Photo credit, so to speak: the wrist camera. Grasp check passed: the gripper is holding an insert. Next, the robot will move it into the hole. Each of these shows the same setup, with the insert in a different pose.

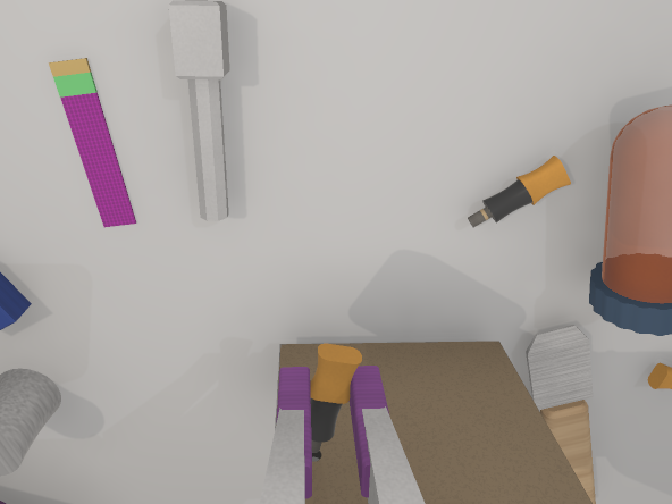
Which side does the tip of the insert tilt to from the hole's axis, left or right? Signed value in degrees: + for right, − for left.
-12

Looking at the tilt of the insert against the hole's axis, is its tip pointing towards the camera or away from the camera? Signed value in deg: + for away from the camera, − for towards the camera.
0

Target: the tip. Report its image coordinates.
(312, 447)

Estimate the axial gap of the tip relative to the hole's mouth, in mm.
5

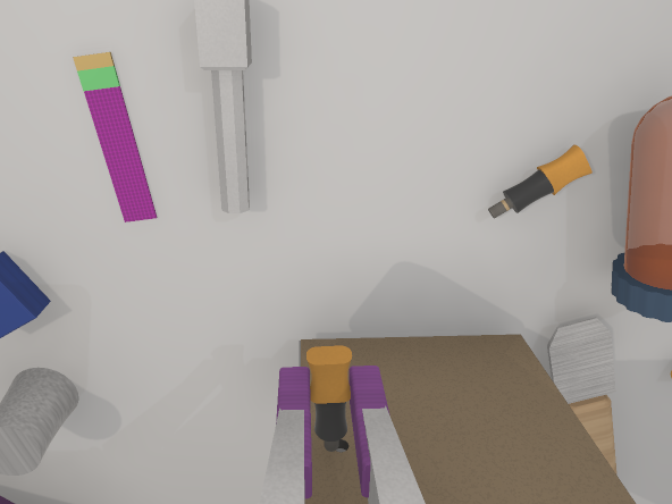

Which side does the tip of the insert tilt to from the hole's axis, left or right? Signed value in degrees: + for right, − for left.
1

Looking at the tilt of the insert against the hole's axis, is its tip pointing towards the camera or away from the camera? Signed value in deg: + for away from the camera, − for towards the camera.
5

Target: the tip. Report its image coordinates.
(331, 445)

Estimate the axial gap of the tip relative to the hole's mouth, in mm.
0

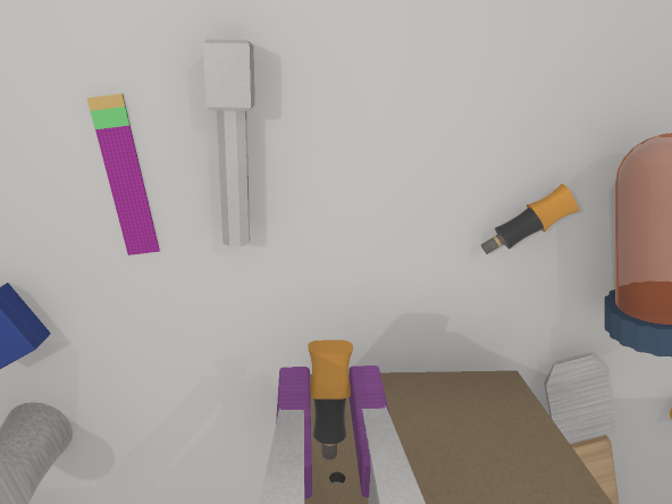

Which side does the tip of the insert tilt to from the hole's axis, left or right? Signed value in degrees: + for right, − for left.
0

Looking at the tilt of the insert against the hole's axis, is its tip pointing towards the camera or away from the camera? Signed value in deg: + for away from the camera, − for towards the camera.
-1

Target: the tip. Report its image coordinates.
(329, 454)

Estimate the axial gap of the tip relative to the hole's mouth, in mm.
8

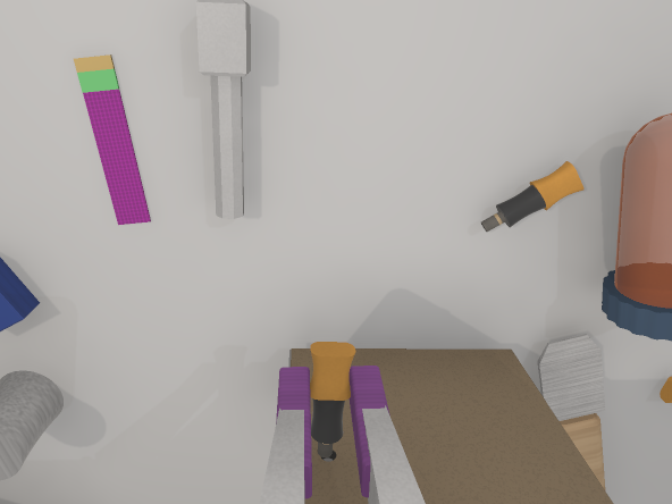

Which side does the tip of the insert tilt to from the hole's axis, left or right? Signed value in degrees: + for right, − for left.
-2

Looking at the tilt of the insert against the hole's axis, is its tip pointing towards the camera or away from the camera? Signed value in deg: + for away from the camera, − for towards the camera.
-1

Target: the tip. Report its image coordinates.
(324, 452)

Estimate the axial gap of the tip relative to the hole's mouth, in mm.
2

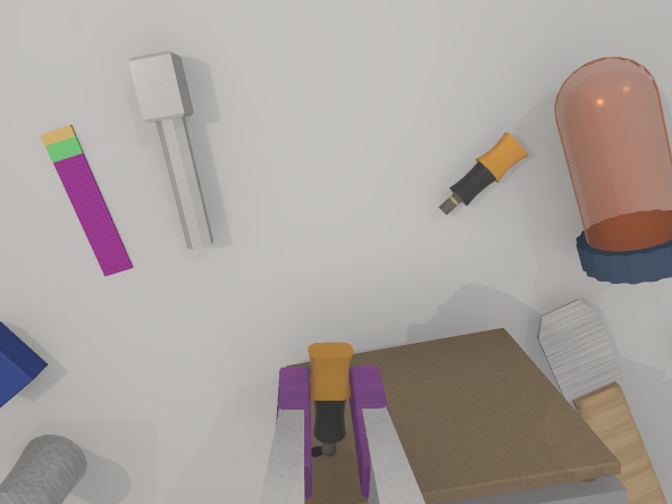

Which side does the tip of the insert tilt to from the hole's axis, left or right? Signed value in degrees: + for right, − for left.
-10

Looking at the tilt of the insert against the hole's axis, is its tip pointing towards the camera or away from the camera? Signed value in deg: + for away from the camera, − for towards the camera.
8

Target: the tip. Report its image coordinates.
(329, 451)

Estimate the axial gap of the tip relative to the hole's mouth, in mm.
1

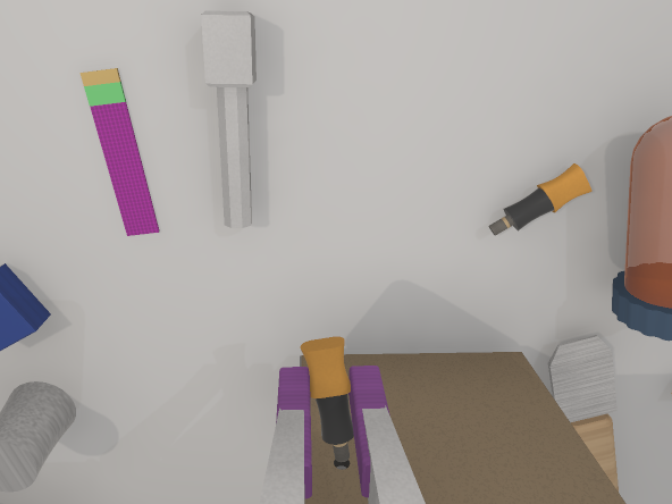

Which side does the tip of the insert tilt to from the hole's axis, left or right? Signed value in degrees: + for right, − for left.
10

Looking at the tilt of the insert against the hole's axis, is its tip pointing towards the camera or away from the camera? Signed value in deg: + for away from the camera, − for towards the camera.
-9

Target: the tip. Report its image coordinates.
(342, 457)

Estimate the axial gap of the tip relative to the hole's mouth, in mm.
5

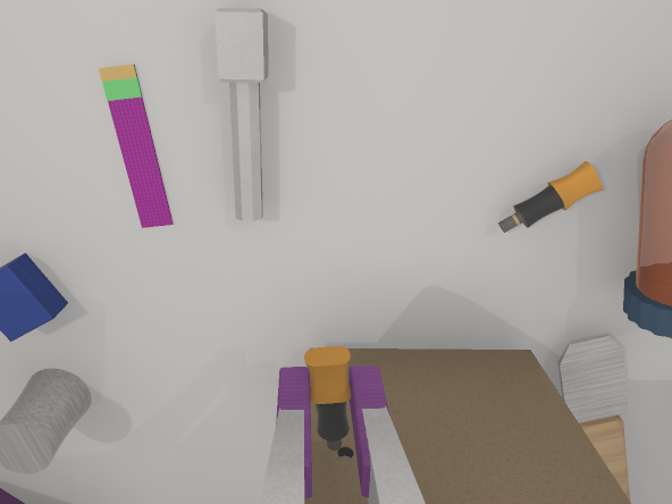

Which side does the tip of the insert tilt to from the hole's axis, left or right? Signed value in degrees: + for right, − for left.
4

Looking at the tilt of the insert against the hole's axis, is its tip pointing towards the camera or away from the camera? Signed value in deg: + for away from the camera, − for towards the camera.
8

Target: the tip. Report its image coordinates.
(334, 444)

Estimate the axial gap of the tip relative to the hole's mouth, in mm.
3

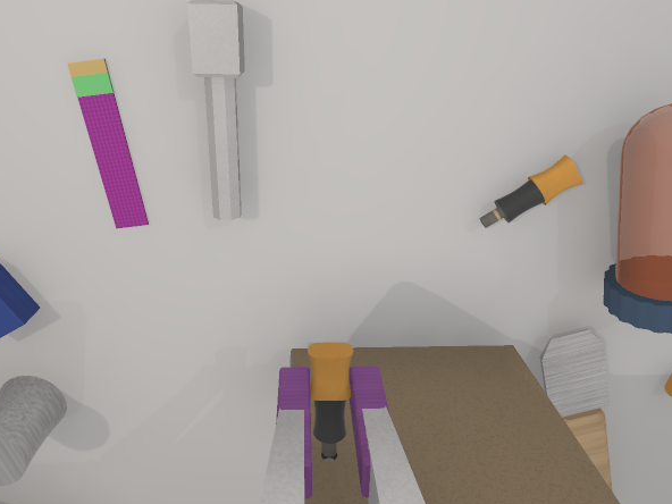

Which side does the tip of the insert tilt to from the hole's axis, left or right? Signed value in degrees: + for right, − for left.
0

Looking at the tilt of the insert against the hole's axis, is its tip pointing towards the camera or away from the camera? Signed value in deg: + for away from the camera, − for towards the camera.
0

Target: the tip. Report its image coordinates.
(329, 451)

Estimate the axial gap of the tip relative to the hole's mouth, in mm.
1
